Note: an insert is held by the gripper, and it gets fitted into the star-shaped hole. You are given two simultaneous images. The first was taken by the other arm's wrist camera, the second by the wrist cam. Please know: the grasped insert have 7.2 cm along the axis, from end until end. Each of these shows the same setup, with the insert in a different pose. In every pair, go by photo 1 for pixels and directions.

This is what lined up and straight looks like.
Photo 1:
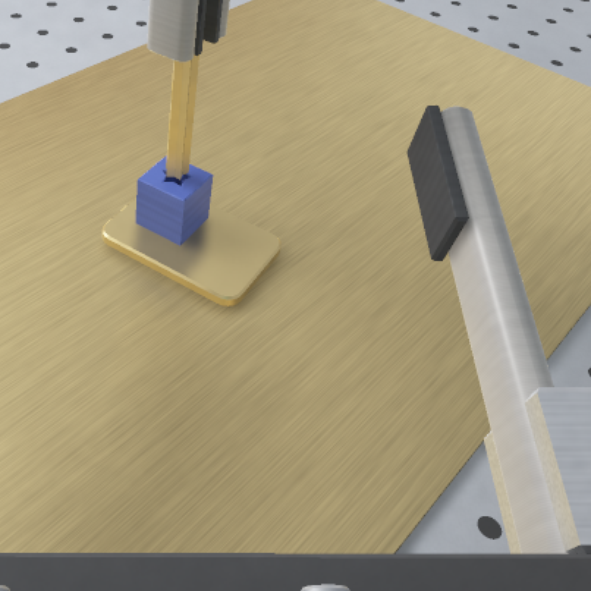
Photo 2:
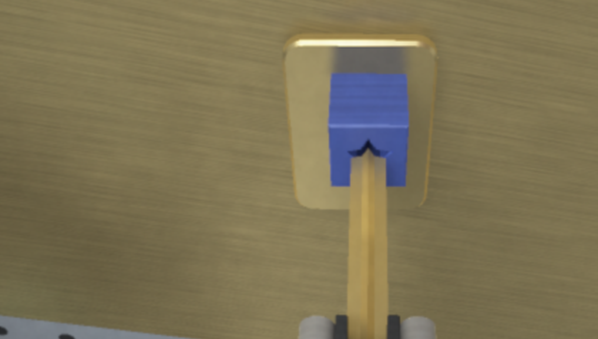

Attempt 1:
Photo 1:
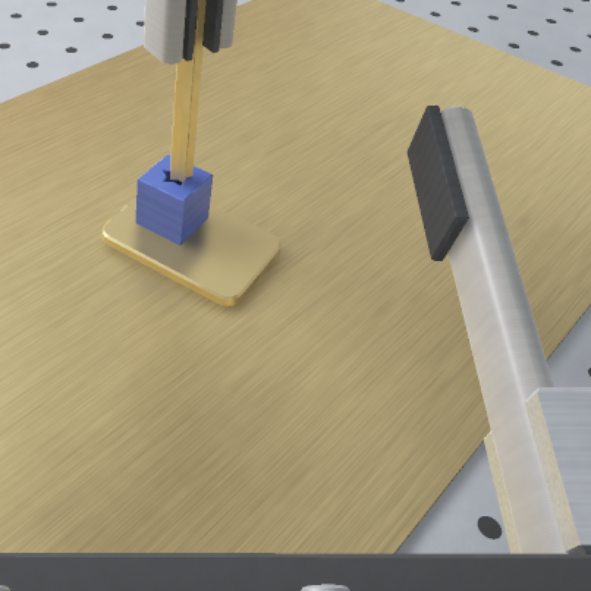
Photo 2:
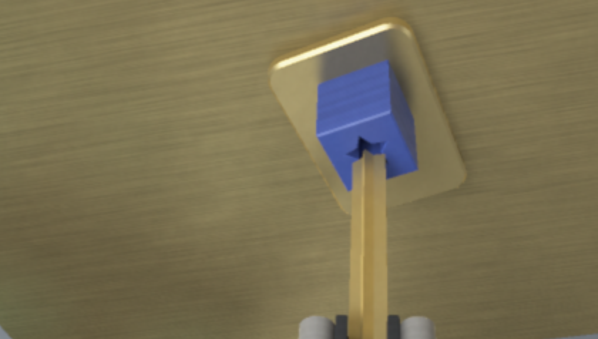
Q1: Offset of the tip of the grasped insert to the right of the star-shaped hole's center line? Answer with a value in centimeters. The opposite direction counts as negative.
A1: 0.13
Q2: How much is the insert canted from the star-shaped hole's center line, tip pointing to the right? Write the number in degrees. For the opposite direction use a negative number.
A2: 1
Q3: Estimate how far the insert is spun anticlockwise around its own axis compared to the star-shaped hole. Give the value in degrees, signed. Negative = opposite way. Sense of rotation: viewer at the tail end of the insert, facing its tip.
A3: -2
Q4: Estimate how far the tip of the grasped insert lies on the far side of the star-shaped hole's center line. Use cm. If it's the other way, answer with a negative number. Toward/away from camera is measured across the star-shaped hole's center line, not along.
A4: -0.08
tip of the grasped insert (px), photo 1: (180, 175)
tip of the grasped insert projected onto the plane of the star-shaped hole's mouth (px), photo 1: (179, 178)
